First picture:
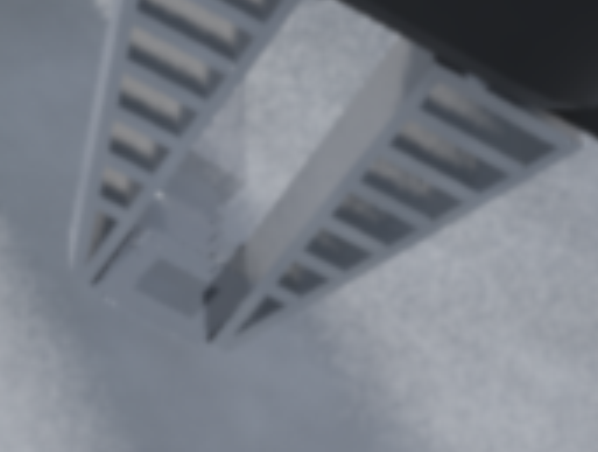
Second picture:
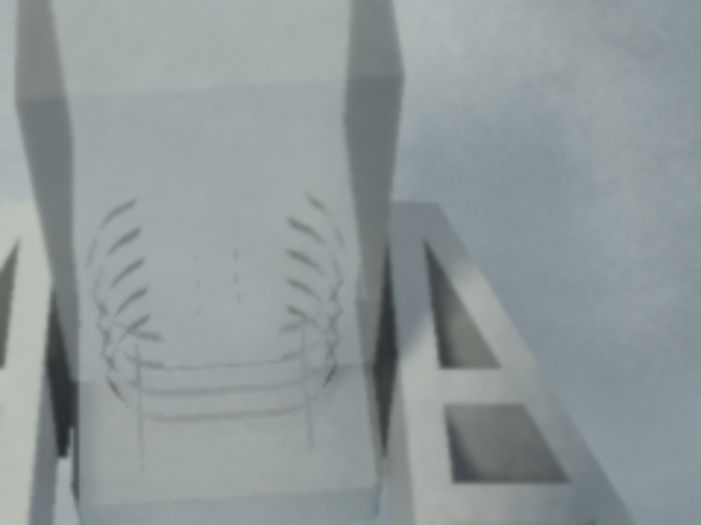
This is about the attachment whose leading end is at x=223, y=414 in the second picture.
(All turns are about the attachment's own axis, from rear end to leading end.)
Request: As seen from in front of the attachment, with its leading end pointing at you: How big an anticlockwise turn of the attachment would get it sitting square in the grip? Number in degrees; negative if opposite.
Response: +3
